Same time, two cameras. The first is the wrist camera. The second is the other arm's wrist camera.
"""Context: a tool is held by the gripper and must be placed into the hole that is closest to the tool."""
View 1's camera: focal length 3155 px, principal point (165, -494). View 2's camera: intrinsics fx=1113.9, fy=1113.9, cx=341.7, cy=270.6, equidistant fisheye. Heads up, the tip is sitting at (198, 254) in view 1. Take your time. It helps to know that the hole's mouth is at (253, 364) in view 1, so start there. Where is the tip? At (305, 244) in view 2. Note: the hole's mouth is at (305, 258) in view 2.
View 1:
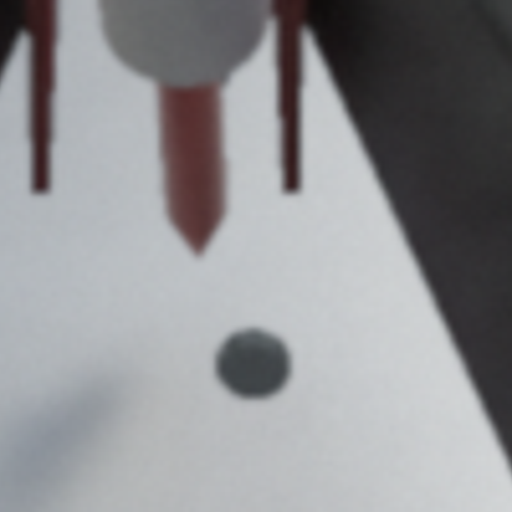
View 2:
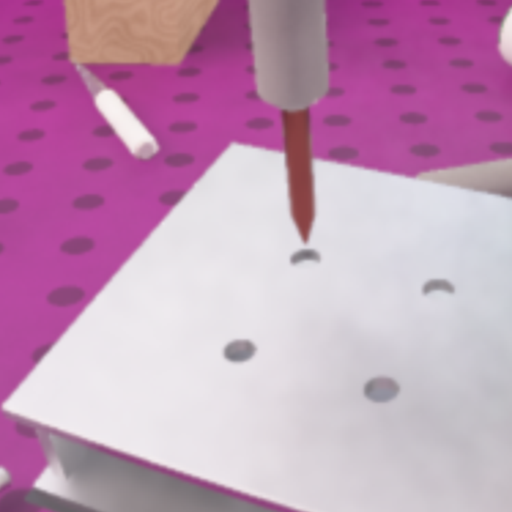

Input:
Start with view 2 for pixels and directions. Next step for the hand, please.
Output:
Move the tool 6.1 mm away from the viewer. Then push it straight in.
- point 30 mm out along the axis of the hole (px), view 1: (262, 151)
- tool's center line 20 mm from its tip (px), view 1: (190, 108)
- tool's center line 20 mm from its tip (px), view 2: (298, 149)
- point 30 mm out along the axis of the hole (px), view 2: (289, 118)
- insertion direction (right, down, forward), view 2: [0.07, 0.76, 0.64]
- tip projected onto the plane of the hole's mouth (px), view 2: (309, 279)
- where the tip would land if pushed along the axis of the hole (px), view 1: (197, 307)
